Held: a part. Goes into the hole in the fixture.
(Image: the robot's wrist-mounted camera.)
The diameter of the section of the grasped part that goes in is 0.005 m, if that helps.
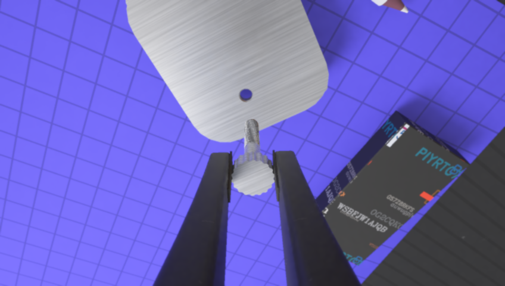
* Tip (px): (251, 124)
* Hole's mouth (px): (246, 95)
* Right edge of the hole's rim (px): (252, 95)
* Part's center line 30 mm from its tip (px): (252, 173)
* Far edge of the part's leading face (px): (251, 130)
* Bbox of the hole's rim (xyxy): [239, 89, 252, 101]
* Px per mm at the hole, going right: 2.3
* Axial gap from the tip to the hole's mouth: 36 mm
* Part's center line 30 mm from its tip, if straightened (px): (252, 173)
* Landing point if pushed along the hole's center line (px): (250, 87)
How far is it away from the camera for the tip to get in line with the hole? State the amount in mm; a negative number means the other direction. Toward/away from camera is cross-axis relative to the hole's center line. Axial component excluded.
4
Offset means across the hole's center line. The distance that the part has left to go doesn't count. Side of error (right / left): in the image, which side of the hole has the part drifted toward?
Right
